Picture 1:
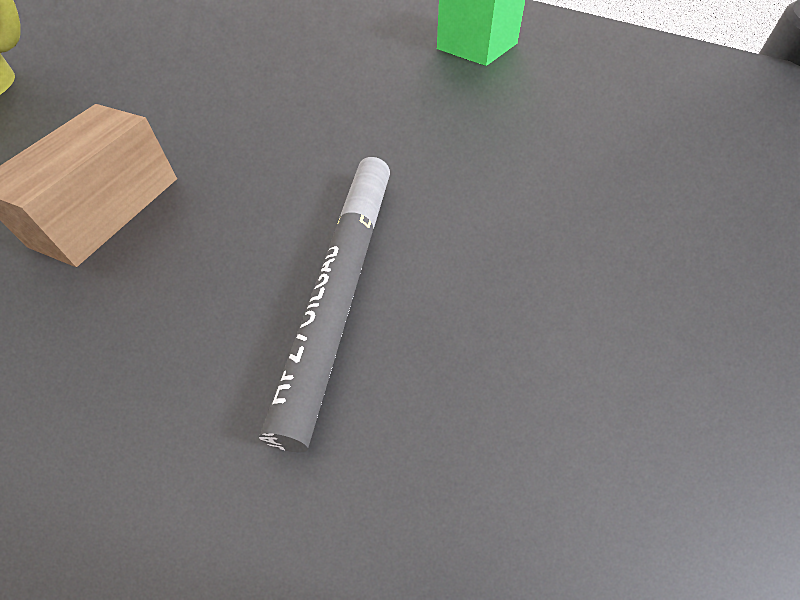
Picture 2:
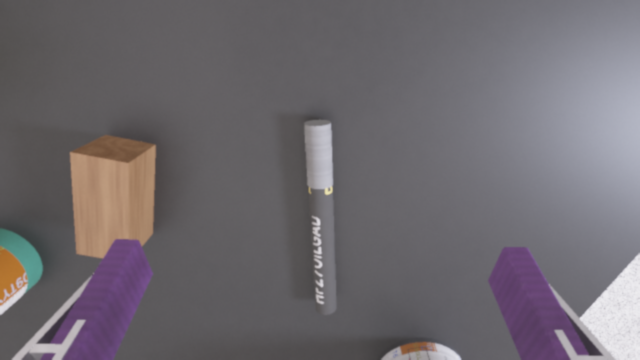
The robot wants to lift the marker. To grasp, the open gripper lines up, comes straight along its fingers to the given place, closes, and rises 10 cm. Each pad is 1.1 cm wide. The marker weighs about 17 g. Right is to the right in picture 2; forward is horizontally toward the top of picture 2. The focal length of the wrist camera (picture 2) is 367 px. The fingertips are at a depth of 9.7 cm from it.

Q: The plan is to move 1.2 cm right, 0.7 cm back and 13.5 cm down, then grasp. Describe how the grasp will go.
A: It's held firmly, and lifts cleanly.
